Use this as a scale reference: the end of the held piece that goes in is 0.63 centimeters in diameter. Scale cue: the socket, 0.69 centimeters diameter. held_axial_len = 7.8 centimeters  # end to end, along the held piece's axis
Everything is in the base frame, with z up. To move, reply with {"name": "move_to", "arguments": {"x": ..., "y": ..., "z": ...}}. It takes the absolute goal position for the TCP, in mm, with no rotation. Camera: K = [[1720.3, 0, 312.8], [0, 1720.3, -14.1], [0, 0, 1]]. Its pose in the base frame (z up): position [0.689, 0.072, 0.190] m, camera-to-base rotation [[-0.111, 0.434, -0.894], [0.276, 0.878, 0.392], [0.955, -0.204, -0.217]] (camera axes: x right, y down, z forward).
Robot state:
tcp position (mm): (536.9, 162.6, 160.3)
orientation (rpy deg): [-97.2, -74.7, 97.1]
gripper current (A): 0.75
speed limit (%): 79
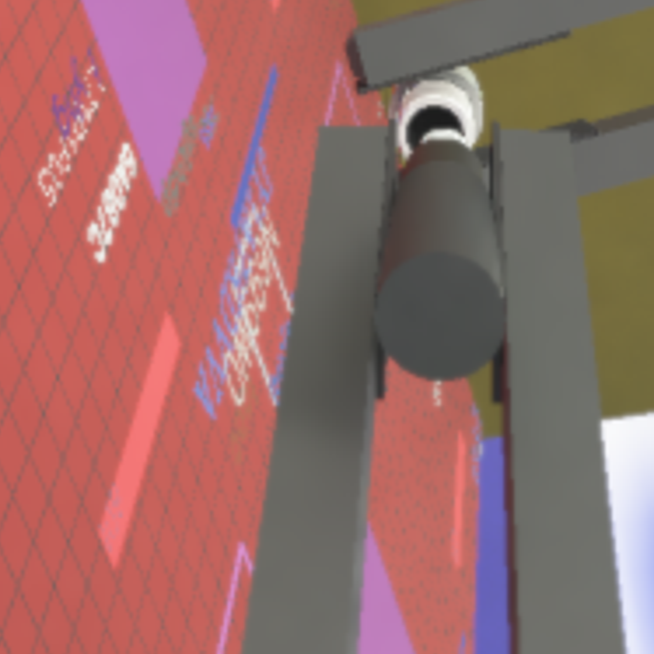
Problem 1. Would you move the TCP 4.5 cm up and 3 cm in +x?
{"name": "move_to", "arguments": {"x": 566.9, "y": 162.6, "z": 205.3}}
